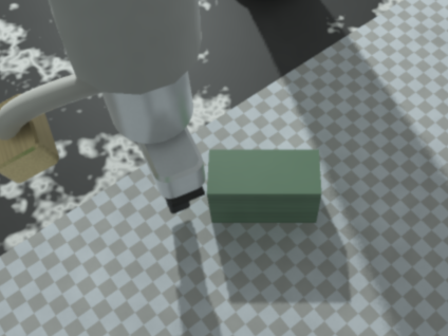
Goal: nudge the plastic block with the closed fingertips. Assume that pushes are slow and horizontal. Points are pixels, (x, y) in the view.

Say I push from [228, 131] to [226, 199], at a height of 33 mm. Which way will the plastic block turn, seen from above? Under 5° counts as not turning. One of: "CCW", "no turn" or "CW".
CCW

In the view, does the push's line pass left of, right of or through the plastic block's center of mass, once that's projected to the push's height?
Left of it
